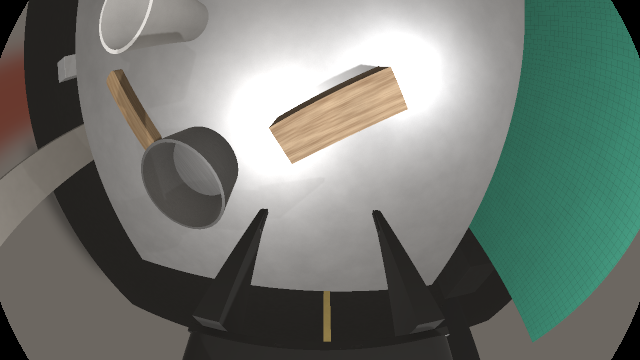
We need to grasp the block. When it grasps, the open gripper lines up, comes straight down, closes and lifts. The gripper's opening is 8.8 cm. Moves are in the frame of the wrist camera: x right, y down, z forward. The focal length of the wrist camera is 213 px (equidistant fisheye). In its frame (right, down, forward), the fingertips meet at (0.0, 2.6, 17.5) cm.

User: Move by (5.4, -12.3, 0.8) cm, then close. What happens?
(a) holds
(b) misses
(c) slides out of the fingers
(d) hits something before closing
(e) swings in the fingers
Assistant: c

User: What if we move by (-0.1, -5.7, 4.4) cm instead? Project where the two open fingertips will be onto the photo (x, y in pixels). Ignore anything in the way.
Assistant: (277, 150) and (361, 151)

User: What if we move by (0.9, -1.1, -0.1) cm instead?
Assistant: (278, 197) and (382, 198)
